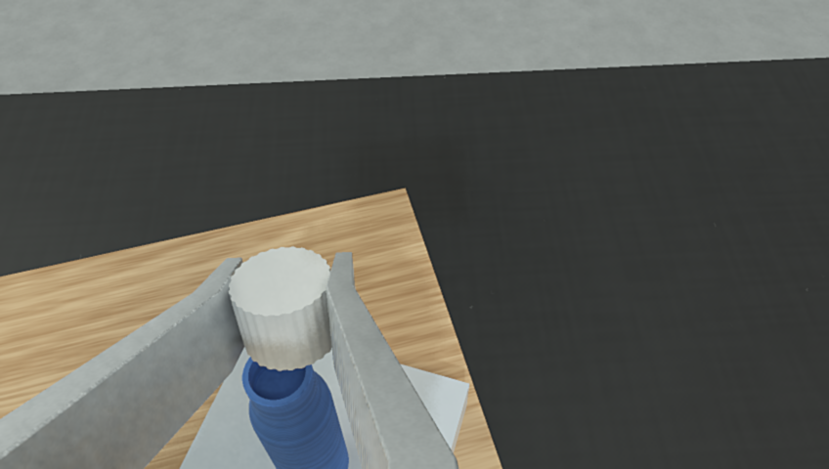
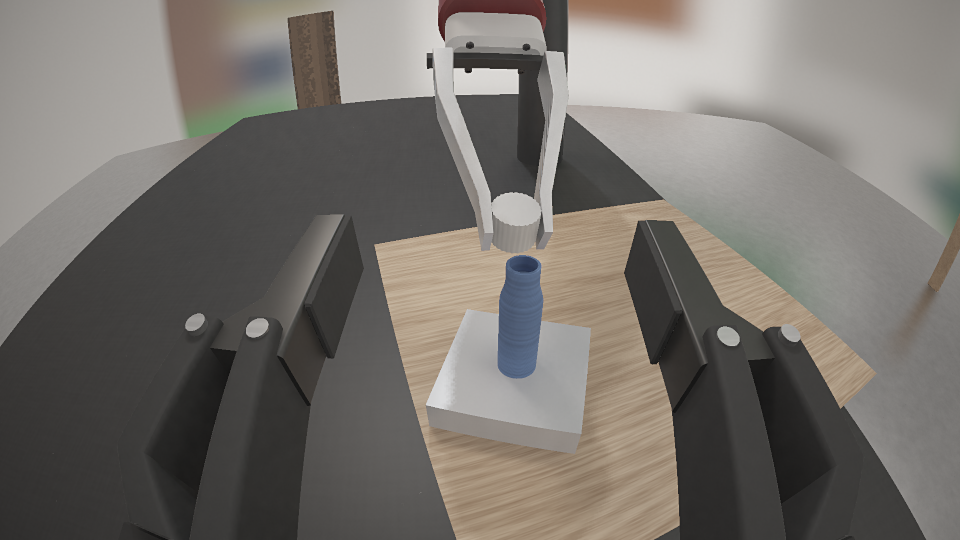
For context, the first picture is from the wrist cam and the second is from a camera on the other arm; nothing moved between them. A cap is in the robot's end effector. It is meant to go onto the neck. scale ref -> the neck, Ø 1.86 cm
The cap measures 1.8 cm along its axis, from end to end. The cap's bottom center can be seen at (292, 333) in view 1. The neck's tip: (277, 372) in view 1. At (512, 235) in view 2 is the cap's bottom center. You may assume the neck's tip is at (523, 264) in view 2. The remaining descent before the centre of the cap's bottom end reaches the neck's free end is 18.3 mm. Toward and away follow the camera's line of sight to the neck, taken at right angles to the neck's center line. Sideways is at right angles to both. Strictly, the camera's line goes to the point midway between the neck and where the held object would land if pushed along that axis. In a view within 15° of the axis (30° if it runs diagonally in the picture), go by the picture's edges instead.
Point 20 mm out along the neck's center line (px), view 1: (262, 337)
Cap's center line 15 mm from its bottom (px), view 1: (282, 288)
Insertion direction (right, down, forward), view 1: [0.01, 0.58, 0.81]
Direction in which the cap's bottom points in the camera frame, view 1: [0.05, 0.78, 0.62]
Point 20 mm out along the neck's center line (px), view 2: (525, 230)
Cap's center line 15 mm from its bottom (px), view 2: (515, 213)
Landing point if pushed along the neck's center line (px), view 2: (511, 266)
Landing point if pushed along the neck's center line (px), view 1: (303, 365)

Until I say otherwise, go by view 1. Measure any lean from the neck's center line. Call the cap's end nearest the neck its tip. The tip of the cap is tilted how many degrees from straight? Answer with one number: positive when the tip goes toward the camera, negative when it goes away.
+15°

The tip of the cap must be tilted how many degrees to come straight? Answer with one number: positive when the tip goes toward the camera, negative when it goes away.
-15°

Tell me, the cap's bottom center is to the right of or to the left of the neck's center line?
Right

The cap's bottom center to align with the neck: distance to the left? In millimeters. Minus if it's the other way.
7.0

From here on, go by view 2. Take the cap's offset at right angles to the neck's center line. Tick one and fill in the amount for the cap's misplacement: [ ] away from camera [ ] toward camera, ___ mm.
Toward camera, 3.0 mm

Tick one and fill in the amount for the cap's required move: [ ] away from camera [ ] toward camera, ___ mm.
Away from camera, 3.0 mm
